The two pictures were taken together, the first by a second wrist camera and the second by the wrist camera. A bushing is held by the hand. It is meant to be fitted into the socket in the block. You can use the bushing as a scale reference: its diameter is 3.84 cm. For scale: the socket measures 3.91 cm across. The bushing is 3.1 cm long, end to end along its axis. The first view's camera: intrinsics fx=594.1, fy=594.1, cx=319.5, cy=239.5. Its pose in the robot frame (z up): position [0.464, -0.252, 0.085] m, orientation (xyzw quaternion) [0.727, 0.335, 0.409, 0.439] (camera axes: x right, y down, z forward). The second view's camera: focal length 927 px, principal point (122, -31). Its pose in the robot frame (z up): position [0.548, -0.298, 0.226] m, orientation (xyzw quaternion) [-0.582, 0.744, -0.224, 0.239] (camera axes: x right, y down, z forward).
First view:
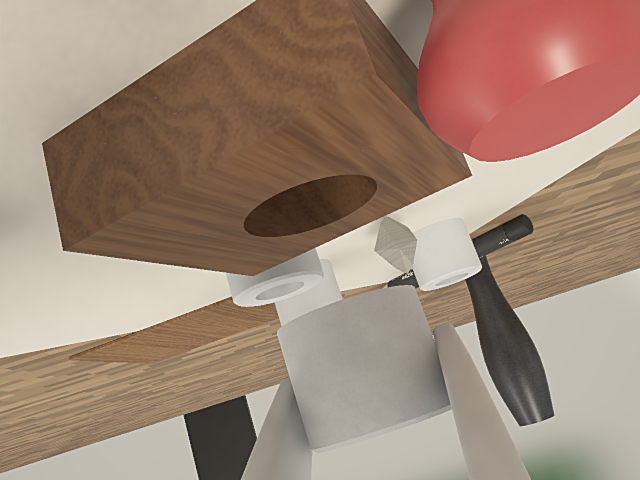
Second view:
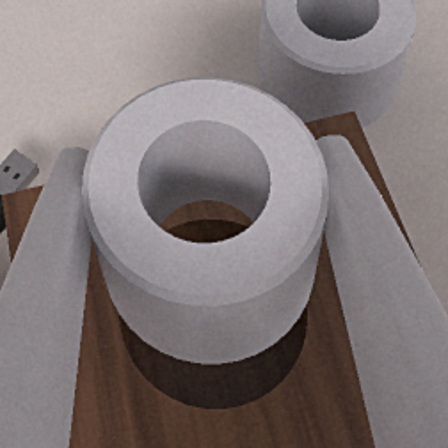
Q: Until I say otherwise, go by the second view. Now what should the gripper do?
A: It's lined up and straight, so guide it straight in.
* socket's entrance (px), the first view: (311, 208)
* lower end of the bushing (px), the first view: (346, 311)
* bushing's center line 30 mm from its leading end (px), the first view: (383, 424)
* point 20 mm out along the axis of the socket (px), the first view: (333, 274)
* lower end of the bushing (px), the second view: (207, 253)
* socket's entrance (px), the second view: (212, 308)
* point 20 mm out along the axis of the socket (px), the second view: (210, 274)
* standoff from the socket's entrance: 30.7 mm
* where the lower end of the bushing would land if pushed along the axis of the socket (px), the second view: (211, 307)
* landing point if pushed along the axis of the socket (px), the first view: (311, 208)
